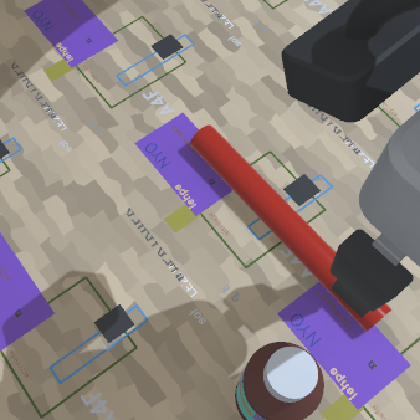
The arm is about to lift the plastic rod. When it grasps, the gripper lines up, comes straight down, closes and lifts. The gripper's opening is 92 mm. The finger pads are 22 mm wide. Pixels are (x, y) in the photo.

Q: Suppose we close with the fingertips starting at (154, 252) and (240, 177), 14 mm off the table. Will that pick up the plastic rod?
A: No.
